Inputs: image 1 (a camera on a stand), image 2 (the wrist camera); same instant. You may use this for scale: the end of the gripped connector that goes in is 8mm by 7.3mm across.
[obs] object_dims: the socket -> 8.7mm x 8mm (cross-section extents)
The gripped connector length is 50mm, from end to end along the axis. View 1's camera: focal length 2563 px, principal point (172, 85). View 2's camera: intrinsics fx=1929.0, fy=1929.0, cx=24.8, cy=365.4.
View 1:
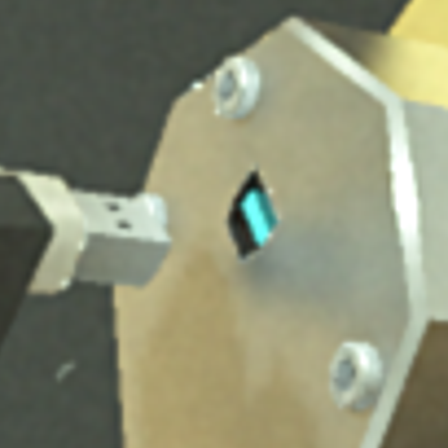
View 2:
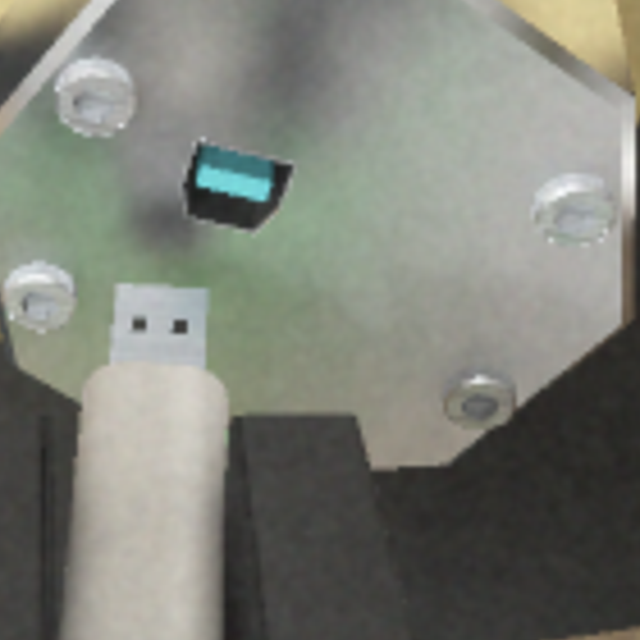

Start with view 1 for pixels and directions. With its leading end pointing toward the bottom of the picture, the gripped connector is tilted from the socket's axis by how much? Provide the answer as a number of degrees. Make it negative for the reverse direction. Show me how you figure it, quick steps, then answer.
Leading end at (148, 247)
10 mm back along its center line: (73, 237)
If it were straight, that would be at (72, 236)
The difference has a component of 0.9 px toward the bottom of the picture
At about 8.92 px/mm, that's 0.9 / 8.92 = 0.1 mm
Its tail end leans asin(0.1 / 10) = 1° that way, so its leading end points toward the top of the picture
Answer: -1
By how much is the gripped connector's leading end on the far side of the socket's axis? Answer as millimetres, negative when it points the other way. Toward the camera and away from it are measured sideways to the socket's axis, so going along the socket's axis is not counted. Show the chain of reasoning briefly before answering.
View 1: leading end at (148, 247), socket at (250, 217)
View 2: leading end at (160, 316), socket at (233, 189)
Let g be the gap along the axis, d the offset away from view 1's camera, and s the offset downward in view 1
s ≈ 5.1 mm
In view 1 it looks 11.0 mm out along the axis: 0.84 g + 0.54 d - 0.01 s = 11.0
In view 2 it looks -5.8 mm across the axis (right is positive): -0.86 d + 0.51 s = -5.8
Solving: g = 6.9 mm, d = 9.8 mm
Answer: 9.8
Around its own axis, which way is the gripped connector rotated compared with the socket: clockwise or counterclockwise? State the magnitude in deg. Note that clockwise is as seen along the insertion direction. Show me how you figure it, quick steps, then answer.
Across its leading end, its midline runs from (135, 273) to (160, 222)
Matched to the socket, that would run from (133, 268) to (162, 226)
So it's rolled about 11° counterclockwise
Answer: Counterclockwise, 11°
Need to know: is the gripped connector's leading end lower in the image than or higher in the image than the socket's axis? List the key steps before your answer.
Leading end at (148, 247), socket at (250, 217)
Gap along the axis ≈ 6.9 mm
Pushed straight in, it lands at (198, 254)
Its miss has a component of 44.7 px toward the bottom of the picture
Scale that way ≈ 8.78 px/mm
Offset = 44.7 / 8.78 = 5.1 mm
Answer: Lower
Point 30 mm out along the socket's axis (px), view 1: (16, 181)
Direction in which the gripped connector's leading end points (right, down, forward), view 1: [0.84, 0.14, 0.53]
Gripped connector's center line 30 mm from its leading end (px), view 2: (145, 564)
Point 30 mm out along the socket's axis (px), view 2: (219, 421)
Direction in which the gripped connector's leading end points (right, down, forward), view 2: [0.09, -0.66, 0.74]
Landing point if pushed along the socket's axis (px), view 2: (164, 267)
